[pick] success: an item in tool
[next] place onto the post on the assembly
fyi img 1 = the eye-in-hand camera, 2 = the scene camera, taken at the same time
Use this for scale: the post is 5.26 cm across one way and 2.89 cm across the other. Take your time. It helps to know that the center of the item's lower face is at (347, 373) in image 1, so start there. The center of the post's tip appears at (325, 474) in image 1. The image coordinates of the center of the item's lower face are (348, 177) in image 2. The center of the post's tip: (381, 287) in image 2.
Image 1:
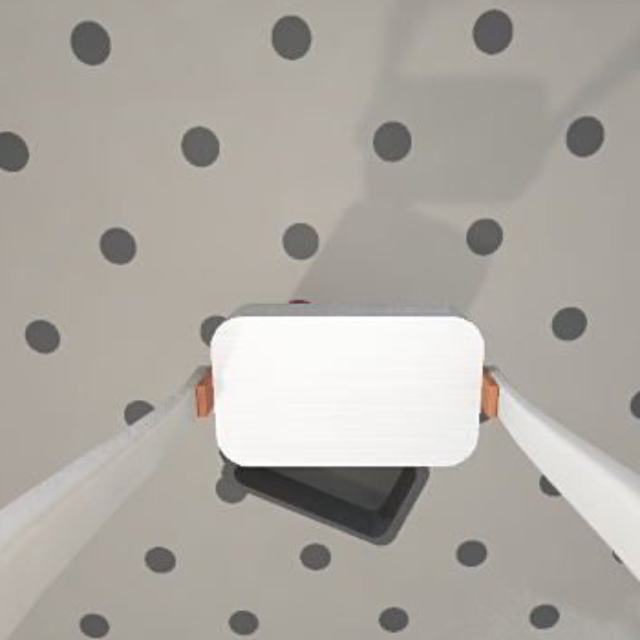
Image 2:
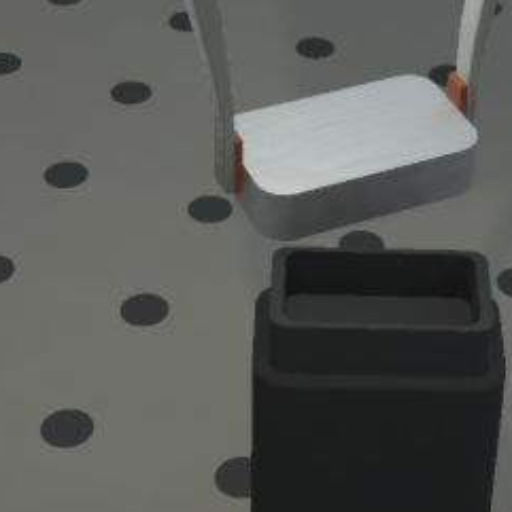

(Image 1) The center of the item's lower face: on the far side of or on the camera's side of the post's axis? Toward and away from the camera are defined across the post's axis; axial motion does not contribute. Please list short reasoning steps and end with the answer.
Image 1: leading end at (347, 373), post at (325, 474)
Image 2: leading end at (348, 177), post at (381, 287)
Let g be the gap along the axis, d the offset away from image 1's camera, and s the offset to the right in image 1
s ≈ 4.4 mm
In image 1 it looks -24.2 mm out along the axis: 0.48 g + 0.88 d - 0.03 s = -24.2
In image 2 it looks 26.7 mm out along the axis: 0.76 g - 0.59 d + 0.28 s = 26.7
Solving: g = 8.6 mm, d = -32.1 mm
Answer: camera's side
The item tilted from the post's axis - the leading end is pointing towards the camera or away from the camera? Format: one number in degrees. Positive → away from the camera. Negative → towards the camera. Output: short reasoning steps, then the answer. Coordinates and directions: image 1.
If it were straight, the item would be seen about 19° from end-on
It's seen about 19° from end-on
Its tail end leans 19 - 19 = 0°
Answer: 0
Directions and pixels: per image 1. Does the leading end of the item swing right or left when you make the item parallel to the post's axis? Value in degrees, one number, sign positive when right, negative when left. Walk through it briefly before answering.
Leading end at (347, 373)
10 mm back along its center line: (347, 387)
If it were straight, that would be at (347, 387)
The difference has a component of 0.0 px right
At about 4.4 px/mm, that's 0.0 / 4.4 = 0.0 mm
Its tail end leans asin(0.0 / 10) = 0° that way
Answer: 0
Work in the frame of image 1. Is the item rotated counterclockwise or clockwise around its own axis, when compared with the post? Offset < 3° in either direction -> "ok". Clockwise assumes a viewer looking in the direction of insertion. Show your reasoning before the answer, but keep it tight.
Across its leading end, its midline runs from (227, 373) to (467, 373)
Matched to the post, that would run from (235, 324) to (453, 420)
So it's rolled about 25° counterclockwise
Answer: counterclockwise
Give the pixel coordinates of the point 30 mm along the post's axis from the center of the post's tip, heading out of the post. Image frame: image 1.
(320, 539)
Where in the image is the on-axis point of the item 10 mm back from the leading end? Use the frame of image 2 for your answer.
(349, 145)
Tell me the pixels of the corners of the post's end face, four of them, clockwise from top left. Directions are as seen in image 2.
(272, 245), (486, 250), (496, 331), (268, 326)
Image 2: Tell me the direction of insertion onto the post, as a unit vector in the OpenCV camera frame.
[-0.03, 0.86, 0.52]
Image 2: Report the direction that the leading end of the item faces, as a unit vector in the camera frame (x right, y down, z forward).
[-0.03, 0.86, 0.52]
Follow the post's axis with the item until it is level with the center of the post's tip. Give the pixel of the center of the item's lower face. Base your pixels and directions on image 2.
(346, 204)
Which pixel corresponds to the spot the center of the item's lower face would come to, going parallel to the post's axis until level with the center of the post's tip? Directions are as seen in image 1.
(347, 363)
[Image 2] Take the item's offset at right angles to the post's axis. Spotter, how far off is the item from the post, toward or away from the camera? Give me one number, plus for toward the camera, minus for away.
-31.1 mm
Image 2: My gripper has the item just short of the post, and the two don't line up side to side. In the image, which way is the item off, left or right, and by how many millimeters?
Left, 9.4 mm
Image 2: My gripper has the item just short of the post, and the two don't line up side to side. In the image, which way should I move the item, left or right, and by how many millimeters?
Right, 9.4 mm
